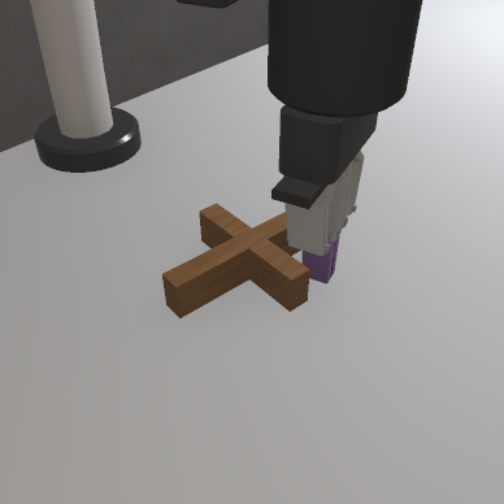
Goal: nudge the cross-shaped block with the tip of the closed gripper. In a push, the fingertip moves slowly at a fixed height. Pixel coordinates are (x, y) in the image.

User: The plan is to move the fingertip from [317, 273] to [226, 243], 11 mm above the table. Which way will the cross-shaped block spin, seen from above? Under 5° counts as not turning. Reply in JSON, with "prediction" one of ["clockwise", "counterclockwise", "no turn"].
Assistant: {"prediction": "counterclockwise"}
